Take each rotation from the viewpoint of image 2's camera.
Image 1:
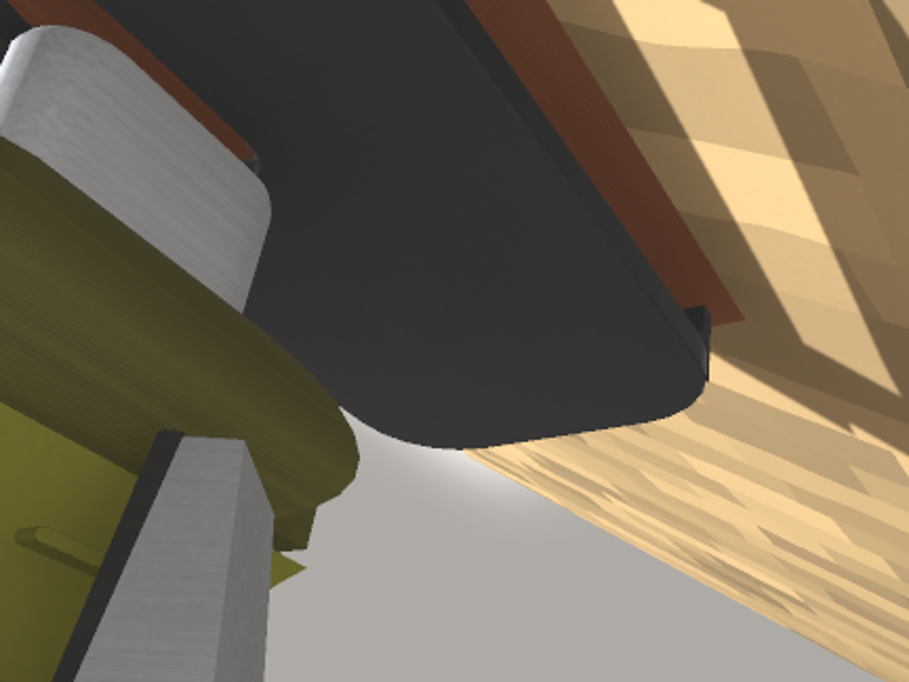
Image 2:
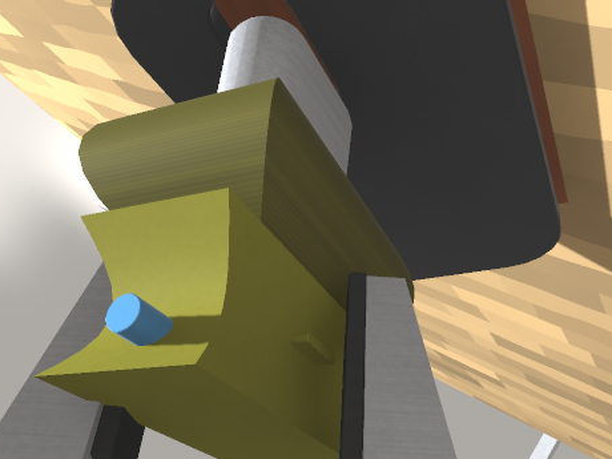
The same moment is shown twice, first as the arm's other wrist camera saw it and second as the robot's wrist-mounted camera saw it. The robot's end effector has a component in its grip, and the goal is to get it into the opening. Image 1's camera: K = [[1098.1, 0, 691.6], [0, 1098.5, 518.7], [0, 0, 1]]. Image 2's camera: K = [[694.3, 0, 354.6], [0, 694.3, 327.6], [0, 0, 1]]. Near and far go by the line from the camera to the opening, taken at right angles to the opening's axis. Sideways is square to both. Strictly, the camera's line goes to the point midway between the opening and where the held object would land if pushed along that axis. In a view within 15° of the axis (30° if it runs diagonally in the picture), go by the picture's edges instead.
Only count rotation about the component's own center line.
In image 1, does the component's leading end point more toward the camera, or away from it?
Away

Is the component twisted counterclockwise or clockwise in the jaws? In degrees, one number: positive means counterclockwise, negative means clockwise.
+26
